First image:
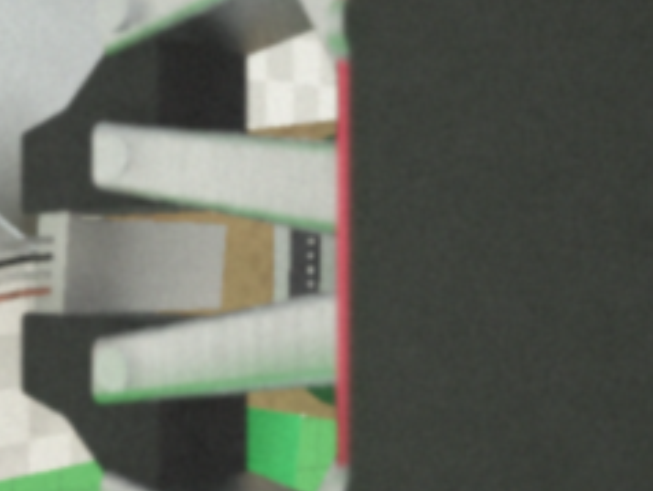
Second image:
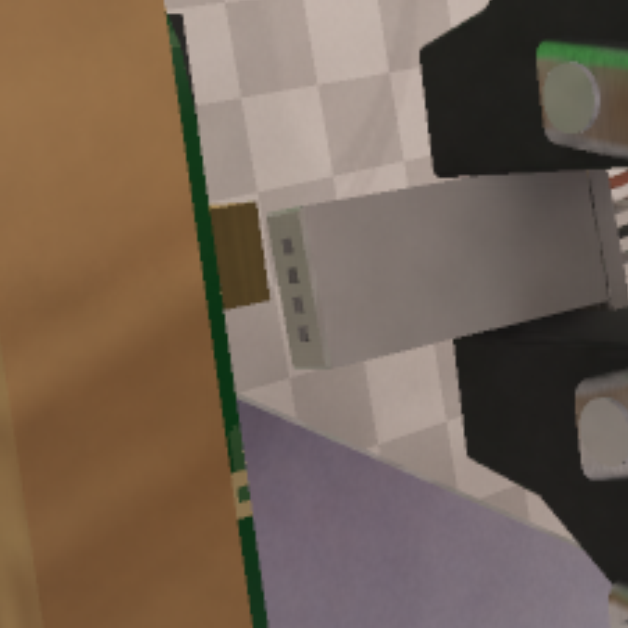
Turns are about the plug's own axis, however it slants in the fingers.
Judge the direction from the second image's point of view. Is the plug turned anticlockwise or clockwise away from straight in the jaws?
Anticlockwise
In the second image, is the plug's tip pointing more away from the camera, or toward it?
Toward
